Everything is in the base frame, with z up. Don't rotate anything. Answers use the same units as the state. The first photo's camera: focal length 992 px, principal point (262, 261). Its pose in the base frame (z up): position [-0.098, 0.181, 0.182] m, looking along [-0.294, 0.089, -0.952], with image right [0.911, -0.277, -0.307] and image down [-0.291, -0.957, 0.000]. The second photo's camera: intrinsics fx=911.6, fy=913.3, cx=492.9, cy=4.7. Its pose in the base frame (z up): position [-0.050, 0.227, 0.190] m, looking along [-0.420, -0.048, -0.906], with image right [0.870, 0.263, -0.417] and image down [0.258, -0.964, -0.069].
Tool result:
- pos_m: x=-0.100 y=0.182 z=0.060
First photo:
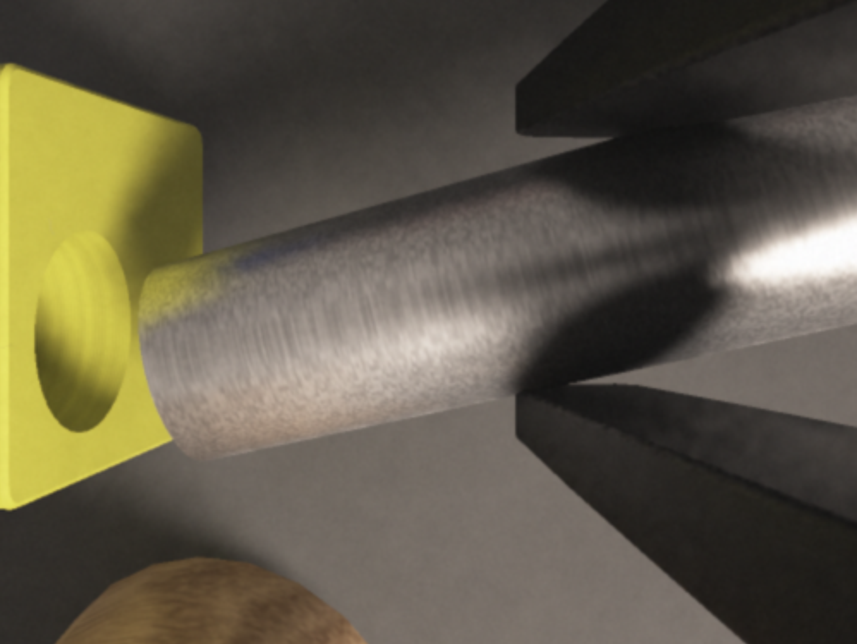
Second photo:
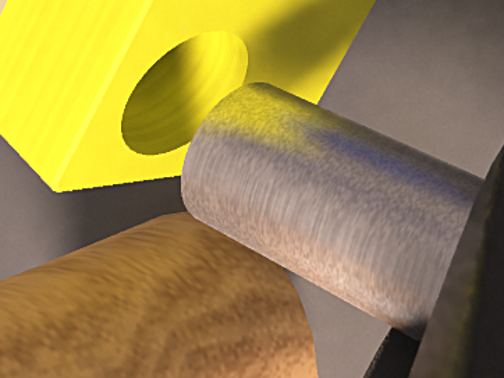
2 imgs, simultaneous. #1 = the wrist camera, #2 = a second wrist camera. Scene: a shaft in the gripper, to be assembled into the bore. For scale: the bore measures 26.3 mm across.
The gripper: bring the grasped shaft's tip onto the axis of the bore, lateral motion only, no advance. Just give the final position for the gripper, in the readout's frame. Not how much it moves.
x=-0.099 y=0.186 z=0.064
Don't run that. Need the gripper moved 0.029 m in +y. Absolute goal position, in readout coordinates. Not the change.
x=-0.100 y=0.211 z=0.060
